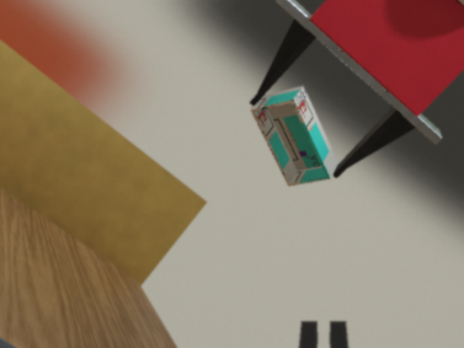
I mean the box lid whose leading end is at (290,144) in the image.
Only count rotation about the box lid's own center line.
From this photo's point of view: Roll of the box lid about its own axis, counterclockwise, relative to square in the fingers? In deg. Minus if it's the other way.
-28

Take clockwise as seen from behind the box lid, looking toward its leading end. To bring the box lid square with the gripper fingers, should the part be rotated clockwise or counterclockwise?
Clockwise

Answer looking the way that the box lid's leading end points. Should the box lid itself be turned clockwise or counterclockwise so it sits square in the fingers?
Clockwise

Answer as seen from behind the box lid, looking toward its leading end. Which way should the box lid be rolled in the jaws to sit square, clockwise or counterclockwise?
Clockwise
